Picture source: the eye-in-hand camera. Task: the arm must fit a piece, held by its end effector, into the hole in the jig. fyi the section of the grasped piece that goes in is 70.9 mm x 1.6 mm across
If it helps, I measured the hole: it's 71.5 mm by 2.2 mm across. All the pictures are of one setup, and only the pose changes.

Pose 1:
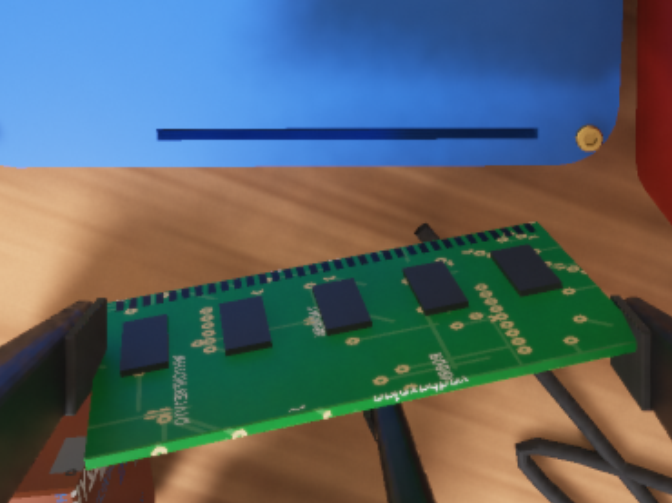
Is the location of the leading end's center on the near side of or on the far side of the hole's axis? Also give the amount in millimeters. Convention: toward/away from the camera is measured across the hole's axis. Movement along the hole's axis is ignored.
Far side, 12.3 mm
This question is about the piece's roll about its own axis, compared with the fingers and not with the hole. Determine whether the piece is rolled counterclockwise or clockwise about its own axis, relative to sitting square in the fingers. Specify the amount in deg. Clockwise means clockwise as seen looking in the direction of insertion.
Counterclockwise, 6°
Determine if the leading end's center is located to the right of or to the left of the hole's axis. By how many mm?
Left, 2.3 mm
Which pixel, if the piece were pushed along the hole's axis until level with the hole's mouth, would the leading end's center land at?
(332, 195)

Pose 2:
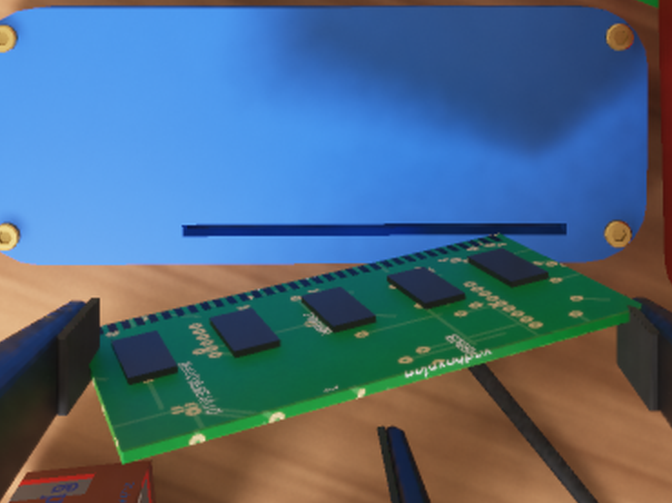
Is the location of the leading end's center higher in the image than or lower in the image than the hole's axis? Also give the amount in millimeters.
Lower, 1.3 mm
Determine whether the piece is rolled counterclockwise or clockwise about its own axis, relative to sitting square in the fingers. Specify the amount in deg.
Counterclockwise, 6°
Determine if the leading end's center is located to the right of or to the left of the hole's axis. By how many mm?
Left, 11.6 mm
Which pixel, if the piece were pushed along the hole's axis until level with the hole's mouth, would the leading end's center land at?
(312, 236)

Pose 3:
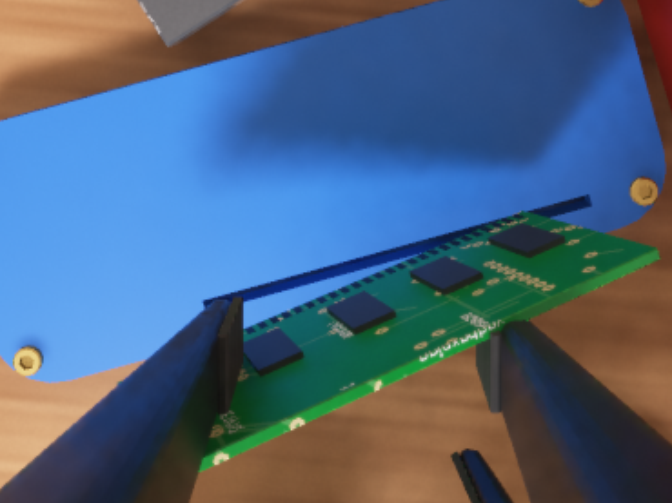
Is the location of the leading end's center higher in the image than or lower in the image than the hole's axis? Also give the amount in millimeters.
Lower, 2.0 mm
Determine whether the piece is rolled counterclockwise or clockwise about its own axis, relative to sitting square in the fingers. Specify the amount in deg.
Counterclockwise, 19°
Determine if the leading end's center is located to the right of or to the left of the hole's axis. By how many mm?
Left, 10.9 mm
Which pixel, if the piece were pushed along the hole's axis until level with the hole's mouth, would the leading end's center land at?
(336, 265)

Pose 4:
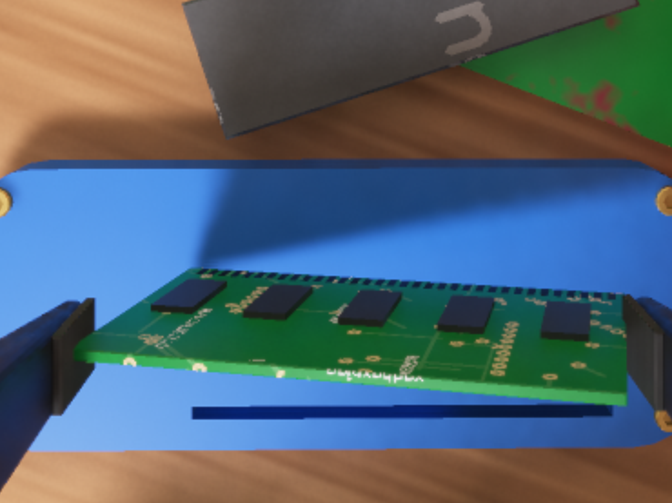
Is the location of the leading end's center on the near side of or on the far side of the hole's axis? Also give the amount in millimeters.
Near side, 24.2 mm
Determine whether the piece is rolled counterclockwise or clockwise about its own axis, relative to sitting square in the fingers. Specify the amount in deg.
0°
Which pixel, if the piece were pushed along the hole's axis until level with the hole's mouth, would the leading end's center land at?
(396, 269)

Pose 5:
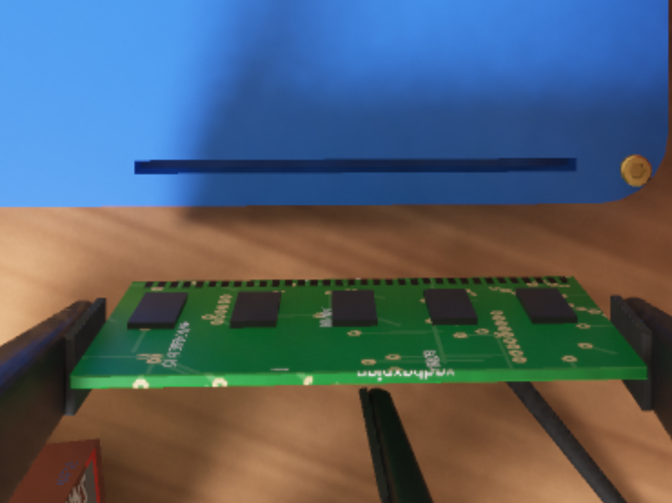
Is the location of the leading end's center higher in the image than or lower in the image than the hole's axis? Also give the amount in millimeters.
Lower, 18.8 mm
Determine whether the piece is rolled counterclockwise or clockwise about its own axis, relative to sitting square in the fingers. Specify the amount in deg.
0°
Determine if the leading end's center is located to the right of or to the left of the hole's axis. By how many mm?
Left, 0.3 mm
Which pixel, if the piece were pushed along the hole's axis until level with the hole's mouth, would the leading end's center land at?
(354, 281)

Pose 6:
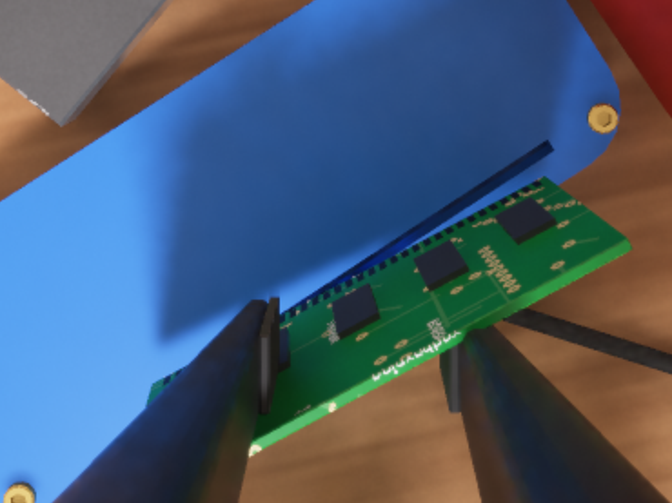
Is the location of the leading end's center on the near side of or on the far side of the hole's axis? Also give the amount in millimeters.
Far side, 1.6 mm
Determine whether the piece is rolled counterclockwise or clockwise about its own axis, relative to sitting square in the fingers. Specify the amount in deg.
Counterclockwise, 27°
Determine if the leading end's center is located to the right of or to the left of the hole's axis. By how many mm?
Left, 3.1 mm
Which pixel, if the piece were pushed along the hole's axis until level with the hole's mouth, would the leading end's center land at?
(352, 275)

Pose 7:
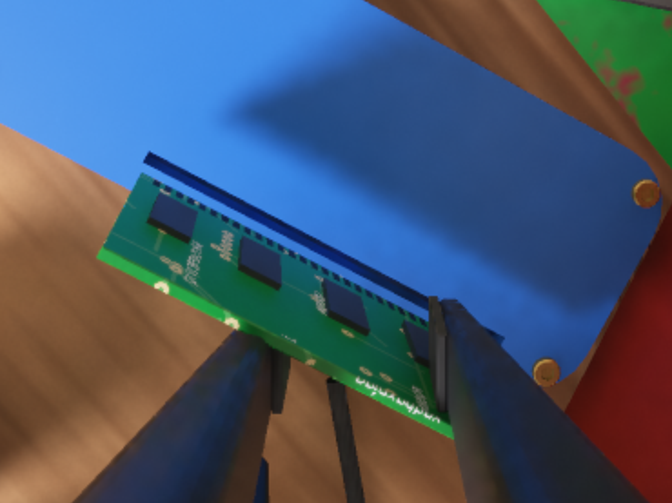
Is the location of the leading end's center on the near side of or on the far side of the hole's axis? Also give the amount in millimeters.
0.0 mm
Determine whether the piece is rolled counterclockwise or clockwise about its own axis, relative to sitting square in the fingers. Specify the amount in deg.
Clockwise, 29°
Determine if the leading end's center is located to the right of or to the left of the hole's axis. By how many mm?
Right, 0.2 mm
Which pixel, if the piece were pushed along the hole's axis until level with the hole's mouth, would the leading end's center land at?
(329, 251)

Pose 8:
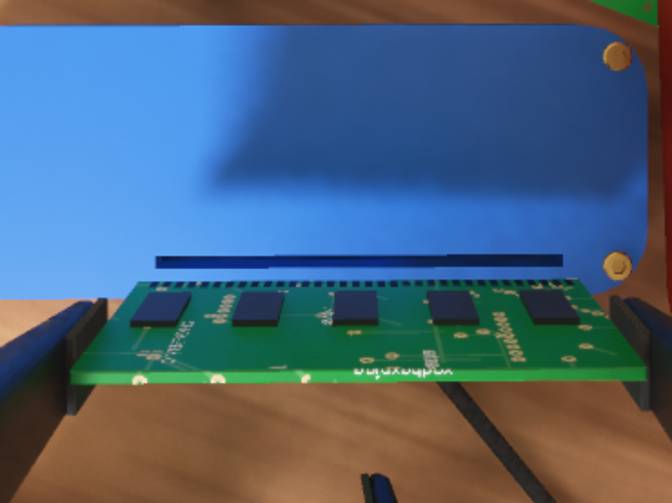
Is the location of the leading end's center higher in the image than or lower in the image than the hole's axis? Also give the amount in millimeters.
0.0 mm
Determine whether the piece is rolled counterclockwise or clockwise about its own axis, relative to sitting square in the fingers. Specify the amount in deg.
0°
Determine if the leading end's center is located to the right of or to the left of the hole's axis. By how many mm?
0.0 mm
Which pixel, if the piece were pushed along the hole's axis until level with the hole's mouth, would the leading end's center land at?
(359, 261)
